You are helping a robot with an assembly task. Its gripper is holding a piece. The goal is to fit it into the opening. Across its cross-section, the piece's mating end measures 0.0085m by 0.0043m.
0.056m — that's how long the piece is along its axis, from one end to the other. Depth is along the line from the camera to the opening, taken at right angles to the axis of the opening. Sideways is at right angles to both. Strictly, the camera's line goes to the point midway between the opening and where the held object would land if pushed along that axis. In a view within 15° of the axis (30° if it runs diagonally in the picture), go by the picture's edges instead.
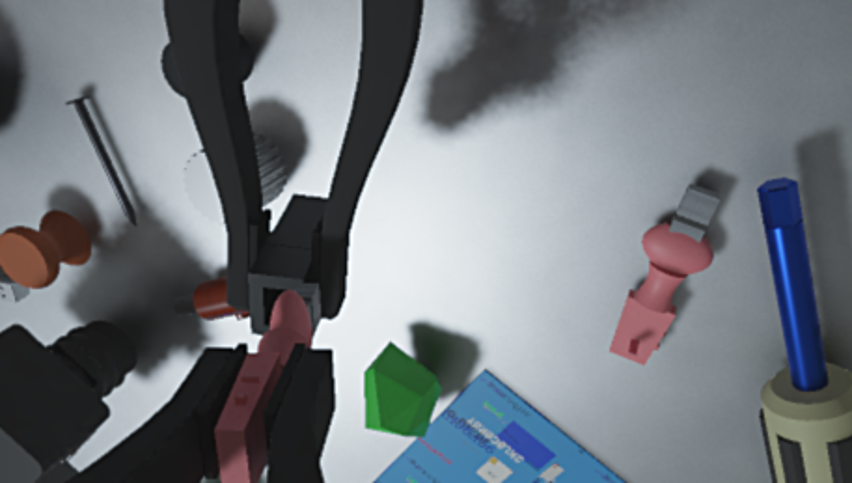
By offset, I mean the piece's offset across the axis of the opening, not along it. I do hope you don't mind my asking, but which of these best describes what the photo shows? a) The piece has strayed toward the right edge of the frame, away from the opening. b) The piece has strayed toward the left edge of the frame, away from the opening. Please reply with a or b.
a

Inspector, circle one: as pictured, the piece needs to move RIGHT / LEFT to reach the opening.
Left

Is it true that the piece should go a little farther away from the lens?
Yes

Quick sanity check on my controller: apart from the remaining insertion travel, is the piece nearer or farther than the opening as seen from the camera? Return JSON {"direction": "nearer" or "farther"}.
{"direction": "nearer"}

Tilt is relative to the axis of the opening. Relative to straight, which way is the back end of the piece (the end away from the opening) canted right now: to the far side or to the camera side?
Camera side

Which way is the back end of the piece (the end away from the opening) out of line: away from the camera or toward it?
Toward it

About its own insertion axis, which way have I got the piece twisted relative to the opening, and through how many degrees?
Counterclockwise, through 6 degrees.
